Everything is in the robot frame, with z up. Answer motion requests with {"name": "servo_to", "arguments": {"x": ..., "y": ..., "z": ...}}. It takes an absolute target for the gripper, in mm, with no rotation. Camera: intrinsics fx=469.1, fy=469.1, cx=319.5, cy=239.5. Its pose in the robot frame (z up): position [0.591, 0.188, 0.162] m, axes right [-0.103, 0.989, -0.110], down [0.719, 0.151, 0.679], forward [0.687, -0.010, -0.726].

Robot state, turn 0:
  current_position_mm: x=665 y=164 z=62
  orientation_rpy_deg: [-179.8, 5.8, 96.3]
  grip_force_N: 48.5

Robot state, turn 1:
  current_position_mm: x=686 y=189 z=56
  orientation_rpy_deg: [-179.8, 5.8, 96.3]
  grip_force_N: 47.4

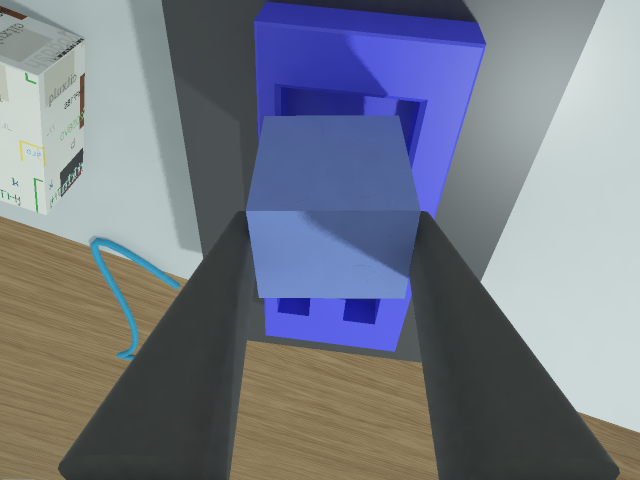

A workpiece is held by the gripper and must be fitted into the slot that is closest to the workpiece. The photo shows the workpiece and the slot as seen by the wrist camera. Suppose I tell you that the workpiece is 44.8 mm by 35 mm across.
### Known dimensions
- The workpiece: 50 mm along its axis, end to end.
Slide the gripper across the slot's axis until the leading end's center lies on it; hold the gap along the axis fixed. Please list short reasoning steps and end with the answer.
Now at x=686 y=189 z=56
Move by x=0 y=4 z=0
x: 686 + 0 = 686
y: 189 + 4 = 193
z: 56 + 0 = 56
Answer: {"name": "servo_to", "arguments": {"x": 686, "y": 193, "z": 56}}
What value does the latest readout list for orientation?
[-179.8, 5.8, 96.3]
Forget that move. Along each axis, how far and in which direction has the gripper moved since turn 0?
x=21 y=25 z=-6
